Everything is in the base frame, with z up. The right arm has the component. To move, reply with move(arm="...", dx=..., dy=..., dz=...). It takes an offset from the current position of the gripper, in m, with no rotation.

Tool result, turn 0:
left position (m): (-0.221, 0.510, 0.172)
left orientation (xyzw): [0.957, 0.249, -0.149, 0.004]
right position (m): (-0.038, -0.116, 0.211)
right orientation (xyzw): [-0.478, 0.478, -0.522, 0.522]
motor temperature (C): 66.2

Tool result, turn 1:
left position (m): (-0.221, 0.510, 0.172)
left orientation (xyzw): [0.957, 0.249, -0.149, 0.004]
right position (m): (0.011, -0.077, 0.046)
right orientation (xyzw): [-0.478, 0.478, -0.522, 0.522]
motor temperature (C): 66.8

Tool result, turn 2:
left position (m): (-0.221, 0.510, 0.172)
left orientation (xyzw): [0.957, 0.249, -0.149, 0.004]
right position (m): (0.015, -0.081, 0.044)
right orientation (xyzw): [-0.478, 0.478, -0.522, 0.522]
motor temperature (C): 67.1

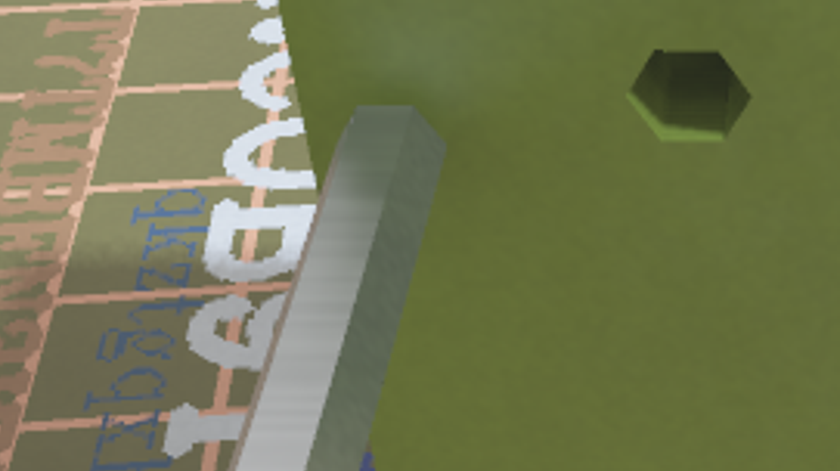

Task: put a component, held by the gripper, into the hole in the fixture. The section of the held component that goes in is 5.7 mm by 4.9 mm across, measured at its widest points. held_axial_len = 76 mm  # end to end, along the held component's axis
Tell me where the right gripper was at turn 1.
(0.011, -0.077, 0.046)
